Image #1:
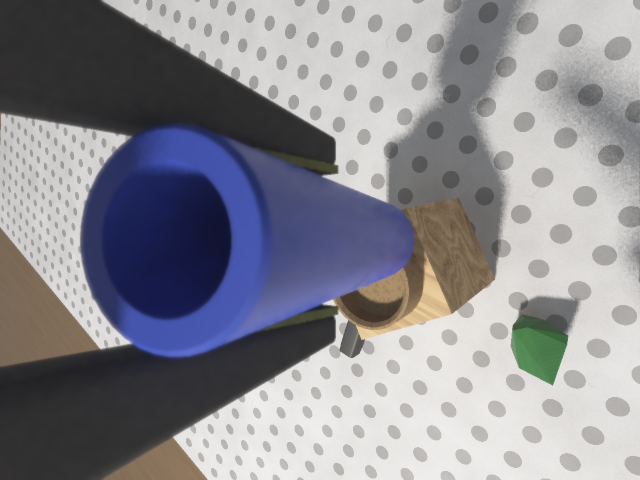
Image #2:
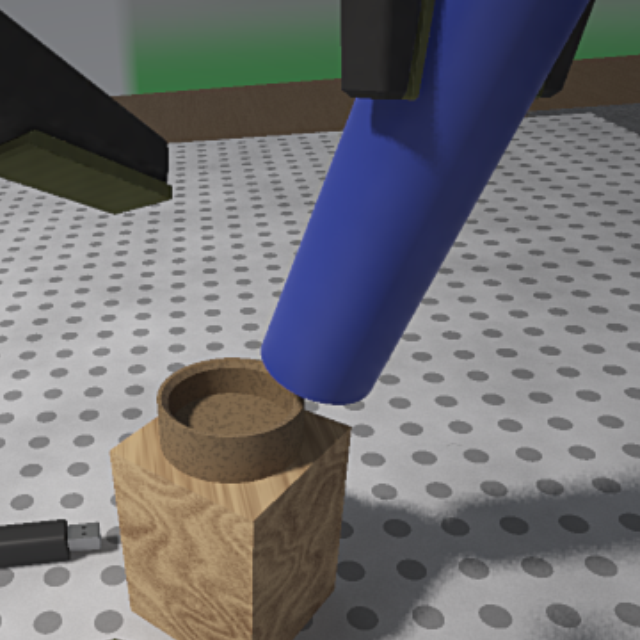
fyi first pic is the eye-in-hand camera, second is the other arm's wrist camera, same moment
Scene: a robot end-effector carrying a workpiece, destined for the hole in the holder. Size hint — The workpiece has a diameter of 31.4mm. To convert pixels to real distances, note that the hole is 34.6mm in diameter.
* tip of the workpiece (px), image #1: [375, 240]
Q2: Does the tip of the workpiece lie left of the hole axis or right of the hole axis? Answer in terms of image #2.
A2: right
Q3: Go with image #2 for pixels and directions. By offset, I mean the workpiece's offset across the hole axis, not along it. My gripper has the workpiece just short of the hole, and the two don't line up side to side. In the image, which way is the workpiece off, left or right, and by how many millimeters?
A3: Right, 23.1 mm
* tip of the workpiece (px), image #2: [317, 363]
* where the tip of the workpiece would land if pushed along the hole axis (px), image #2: [315, 387]
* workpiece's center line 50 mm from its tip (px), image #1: [336, 240]
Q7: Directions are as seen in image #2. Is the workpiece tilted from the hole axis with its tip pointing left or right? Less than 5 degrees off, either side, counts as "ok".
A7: left
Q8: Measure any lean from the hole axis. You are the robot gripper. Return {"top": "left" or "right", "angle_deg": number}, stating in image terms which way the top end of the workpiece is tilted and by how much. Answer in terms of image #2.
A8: {"top": "right", "angle_deg": 16}
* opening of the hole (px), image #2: [229, 394]
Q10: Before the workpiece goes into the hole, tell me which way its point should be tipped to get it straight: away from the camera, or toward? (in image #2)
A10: Toward
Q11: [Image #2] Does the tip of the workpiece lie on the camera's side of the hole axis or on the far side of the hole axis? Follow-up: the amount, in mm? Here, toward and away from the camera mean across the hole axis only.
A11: far side, 4.2 mm
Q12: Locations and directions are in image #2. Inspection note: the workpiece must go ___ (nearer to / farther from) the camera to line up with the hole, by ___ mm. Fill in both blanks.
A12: Nearer to, 4.2 mm
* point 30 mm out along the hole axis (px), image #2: [228, 293]
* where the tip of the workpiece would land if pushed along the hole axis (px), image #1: [383, 237]
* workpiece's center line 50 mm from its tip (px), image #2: [397, 192]
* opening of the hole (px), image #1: [366, 285]
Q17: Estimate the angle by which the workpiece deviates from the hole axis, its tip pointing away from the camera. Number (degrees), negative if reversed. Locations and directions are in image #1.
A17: 18
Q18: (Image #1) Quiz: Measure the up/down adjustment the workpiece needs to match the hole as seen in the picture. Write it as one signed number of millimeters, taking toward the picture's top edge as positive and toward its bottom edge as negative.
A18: -16.4 mm
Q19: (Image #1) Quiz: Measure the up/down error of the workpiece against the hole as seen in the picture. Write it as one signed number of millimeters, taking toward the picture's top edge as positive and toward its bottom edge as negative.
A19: +16.4 mm
